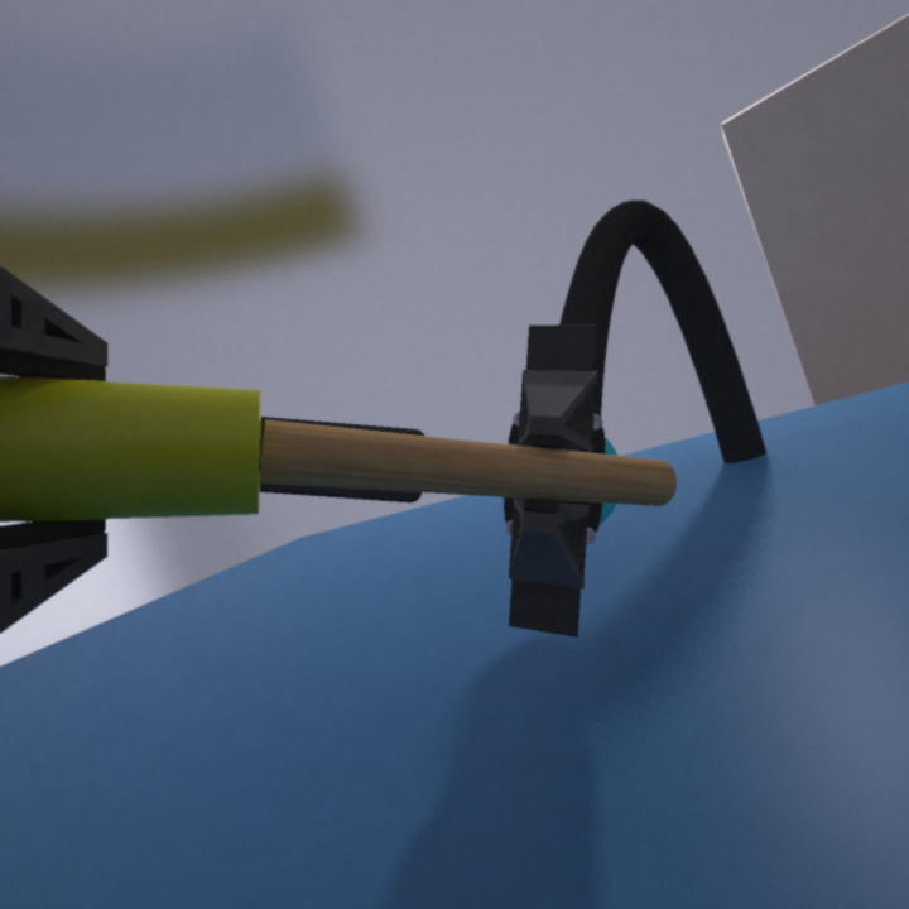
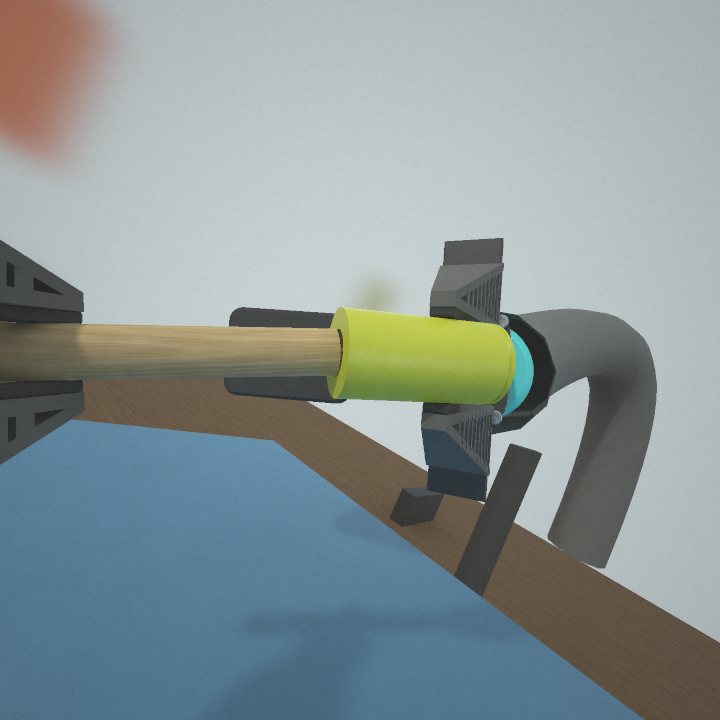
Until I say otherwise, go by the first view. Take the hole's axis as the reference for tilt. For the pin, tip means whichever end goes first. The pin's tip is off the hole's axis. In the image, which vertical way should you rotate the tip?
Down

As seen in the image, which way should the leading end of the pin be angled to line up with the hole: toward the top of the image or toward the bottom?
bottom

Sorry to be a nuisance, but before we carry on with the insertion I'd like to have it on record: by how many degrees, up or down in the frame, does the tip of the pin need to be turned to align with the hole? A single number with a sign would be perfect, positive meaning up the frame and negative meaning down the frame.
-4°
